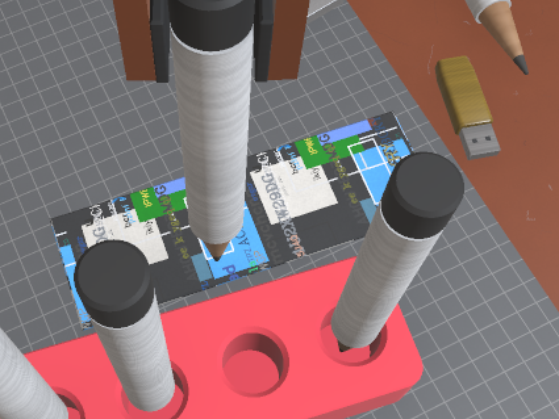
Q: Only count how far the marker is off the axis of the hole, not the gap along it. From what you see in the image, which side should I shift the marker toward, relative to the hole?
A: The right
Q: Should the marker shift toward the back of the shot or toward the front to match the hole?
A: Toward the front
